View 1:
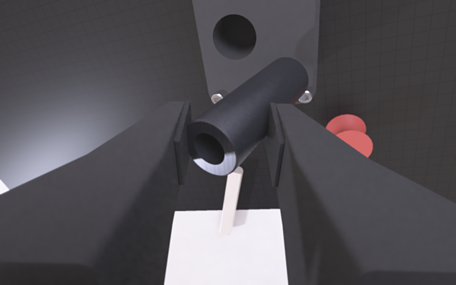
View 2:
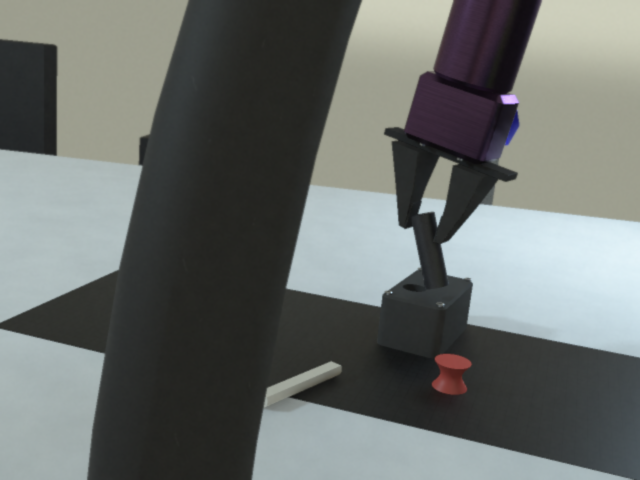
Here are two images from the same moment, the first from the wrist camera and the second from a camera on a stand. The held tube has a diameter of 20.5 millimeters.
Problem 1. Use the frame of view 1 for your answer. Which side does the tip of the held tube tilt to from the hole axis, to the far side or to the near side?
Near side

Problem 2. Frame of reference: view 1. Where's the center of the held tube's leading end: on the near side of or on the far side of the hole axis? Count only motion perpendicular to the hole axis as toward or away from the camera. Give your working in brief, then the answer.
View 1: tip at (286, 79), hole at (234, 37)
View 2: tip at (437, 286), hole at (414, 287)
Let g be the gap along the axis, d the offset away from view 1's camera, and s the offset to the right in view 1
s ≈ 29.3 mm
In view 1 it looks 1.0 mm out along the axis: 0.32 g + 0.9 d - 0.3 s = 1.0
In view 2 it looks 3.8 mm out along the axis: 0.95 g - 0.23 d - 0.19 s = 3.8
Solving: g = 11.5 mm, d = 6.8 mm
Answer: Far side

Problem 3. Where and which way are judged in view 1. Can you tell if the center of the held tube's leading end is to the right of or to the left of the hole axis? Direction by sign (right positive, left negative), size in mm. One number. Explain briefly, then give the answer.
Tip at (286, 79), hole at (234, 37)
Gap along the axis ≈ 11.4 mm
Pushed straight in, it lands at (287, 70)
Its miss has a component of 60.7 px right
Scale that way ≈ 2.07 px/mm
Offset = 60.7 / 2.07 = 29.3 mm
Answer: 29.3

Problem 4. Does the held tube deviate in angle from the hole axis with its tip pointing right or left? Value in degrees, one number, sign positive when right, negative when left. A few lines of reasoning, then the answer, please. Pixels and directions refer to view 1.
Tip at (286, 79)
50 mm back along its center line: (230, 130)
If it were straight, that would be at (280, 140)
The difference has a component of 50.5 px left
At about 3.04 px/mm, that's 50.5 / 3.04 = 16.6 mm
Its rear end leans asin(16.6 / 50) = 19° that way, so its tip points right
Answer: 19
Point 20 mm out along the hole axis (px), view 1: (225, 51)
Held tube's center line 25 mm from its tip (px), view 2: (431, 257)
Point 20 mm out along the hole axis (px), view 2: (417, 266)
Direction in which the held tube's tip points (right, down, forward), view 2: [0.20, 0.98, 0.07]
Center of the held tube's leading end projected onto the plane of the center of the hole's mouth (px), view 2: (435, 299)
